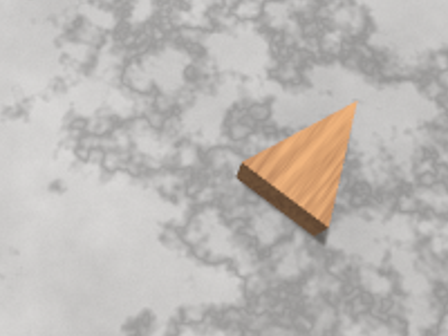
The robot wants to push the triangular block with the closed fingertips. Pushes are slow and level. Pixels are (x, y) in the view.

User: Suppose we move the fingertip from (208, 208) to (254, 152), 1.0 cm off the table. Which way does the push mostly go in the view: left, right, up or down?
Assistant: up

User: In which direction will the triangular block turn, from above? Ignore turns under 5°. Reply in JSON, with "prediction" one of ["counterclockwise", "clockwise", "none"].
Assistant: {"prediction": "clockwise"}
